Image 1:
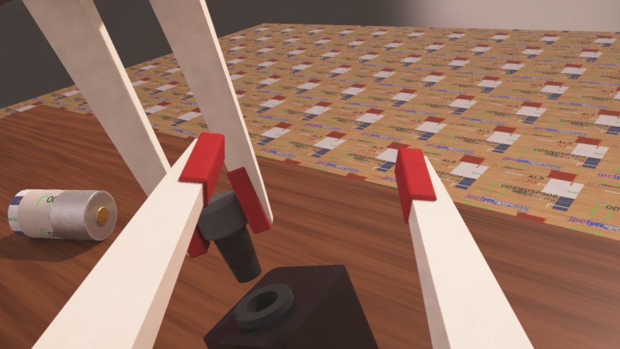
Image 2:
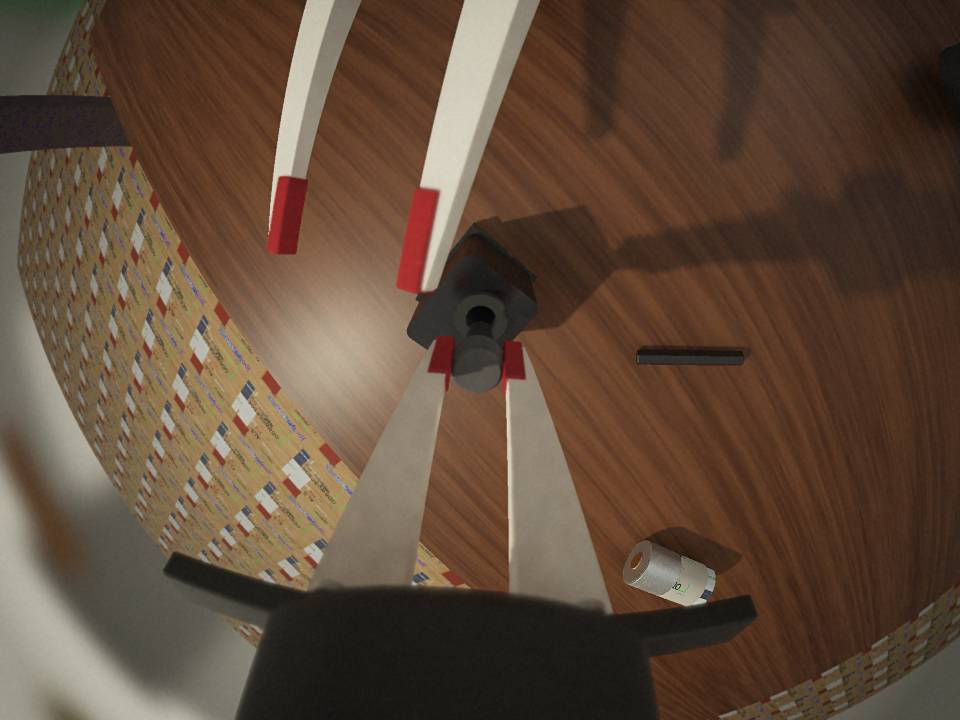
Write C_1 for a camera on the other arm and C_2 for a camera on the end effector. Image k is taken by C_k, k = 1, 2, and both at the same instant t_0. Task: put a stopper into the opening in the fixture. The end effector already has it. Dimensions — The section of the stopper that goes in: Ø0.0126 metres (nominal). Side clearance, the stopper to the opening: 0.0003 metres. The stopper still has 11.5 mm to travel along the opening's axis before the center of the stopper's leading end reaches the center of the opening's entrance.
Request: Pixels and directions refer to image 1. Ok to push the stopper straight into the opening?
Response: Yes. It's lined up and straight, so slide it straight in.

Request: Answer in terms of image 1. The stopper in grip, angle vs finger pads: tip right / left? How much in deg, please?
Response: 0°

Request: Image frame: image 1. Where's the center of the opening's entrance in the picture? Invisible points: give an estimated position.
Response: [261, 301]

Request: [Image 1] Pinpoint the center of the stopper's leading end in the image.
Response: [249, 275]

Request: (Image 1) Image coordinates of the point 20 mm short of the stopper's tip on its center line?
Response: [227, 228]

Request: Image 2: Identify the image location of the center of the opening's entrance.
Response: [481, 319]

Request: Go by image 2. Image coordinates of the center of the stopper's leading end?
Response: [480, 331]

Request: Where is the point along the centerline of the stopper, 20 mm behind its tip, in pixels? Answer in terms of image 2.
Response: [478, 356]

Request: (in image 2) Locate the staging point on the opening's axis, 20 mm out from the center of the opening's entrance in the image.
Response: [479, 341]

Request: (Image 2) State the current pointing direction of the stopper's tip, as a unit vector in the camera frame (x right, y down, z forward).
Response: [0.03, -0.50, 0.87]

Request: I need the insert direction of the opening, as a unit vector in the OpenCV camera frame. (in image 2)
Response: [0.03, -0.50, 0.87]

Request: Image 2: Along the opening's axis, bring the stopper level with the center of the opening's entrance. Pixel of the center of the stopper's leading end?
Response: [481, 320]

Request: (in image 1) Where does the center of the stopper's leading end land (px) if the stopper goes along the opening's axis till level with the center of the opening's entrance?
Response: [261, 301]

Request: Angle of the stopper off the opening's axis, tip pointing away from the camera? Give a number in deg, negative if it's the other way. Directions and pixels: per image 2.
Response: 0
